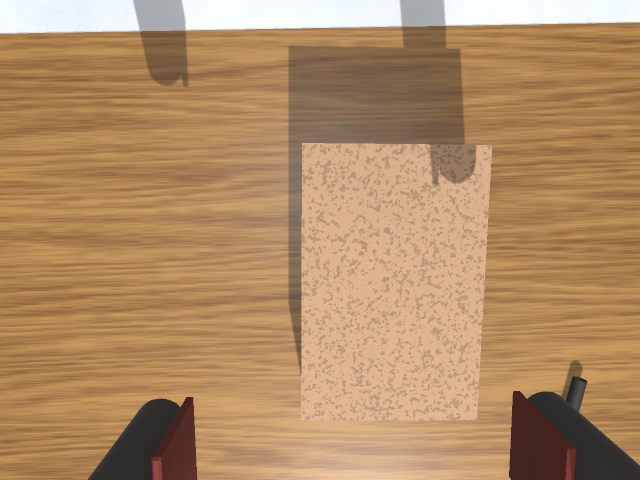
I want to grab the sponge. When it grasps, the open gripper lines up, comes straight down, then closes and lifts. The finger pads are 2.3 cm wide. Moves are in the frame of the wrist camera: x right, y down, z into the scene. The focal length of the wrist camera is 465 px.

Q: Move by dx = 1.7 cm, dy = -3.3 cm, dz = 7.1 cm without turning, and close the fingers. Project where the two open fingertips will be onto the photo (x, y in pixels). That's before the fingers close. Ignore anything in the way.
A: (283, 284) and (479, 281)

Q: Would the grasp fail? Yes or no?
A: No
